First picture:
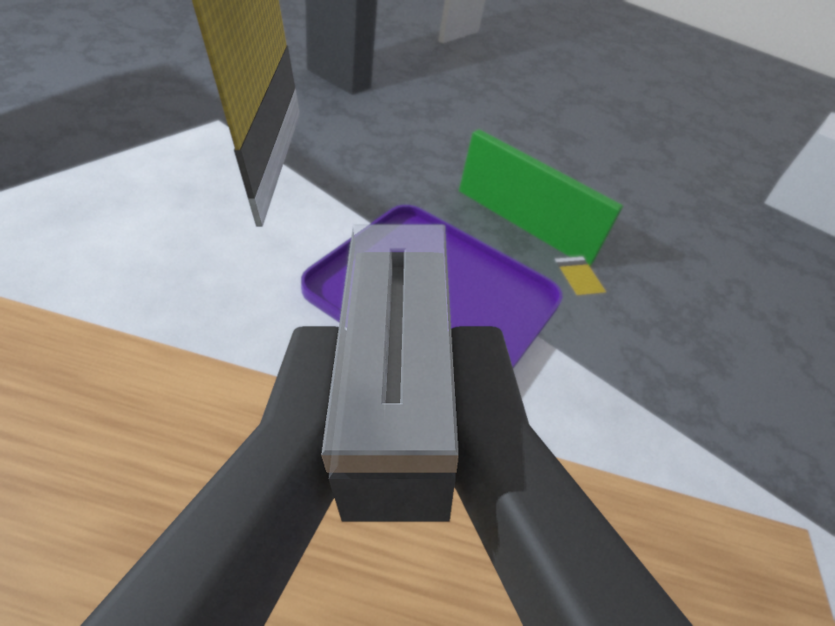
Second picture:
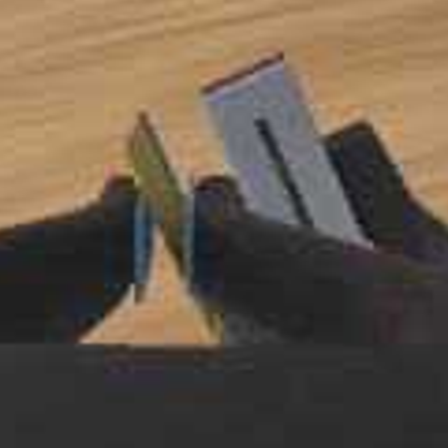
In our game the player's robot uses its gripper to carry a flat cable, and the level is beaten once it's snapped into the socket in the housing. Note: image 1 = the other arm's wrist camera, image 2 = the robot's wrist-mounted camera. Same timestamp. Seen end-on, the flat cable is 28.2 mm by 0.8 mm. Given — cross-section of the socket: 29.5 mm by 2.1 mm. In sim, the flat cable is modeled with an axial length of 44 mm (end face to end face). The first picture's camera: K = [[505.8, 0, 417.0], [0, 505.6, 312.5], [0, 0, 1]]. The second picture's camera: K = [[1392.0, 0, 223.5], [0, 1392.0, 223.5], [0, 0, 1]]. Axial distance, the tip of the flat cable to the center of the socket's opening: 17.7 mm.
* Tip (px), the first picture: [280, 162]
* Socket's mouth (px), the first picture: [395, 315]
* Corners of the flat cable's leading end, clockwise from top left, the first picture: [294, 114], [299, 114], [263, 224], [256, 224]
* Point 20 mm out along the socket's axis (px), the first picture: [389, 201]
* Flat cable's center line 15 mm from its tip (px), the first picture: [255, 46]
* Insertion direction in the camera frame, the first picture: [0.00, 0.67, 0.74]
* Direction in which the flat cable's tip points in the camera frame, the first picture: [0.00, 0.67, 0.74]
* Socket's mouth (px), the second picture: [295, 198]
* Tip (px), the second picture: [180, 189]
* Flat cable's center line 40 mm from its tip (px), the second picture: [171, 244]
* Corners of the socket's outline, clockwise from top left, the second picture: [254, 123], [266, 117], [335, 272], [324, 277]
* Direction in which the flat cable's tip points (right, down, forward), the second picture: [0.00, -0.20, 0.98]
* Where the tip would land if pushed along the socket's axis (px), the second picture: [183, 170]
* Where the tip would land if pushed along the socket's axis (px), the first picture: [302, 259]
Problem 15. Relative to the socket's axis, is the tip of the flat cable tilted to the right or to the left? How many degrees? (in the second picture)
0 degrees
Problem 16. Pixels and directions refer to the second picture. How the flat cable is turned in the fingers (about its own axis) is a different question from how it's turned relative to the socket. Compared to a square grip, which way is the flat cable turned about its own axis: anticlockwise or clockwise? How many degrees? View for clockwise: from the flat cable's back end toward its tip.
Anticlockwise, 25 degrees
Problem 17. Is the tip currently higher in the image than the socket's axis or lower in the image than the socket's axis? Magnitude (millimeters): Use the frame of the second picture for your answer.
Higher, 4.9 mm
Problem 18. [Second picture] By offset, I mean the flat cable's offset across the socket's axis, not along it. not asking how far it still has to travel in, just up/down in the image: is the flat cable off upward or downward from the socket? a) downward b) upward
b
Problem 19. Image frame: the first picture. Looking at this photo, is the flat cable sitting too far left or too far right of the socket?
It's sitting too far left.
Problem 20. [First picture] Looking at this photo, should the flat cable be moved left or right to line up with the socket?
It should be moved right.
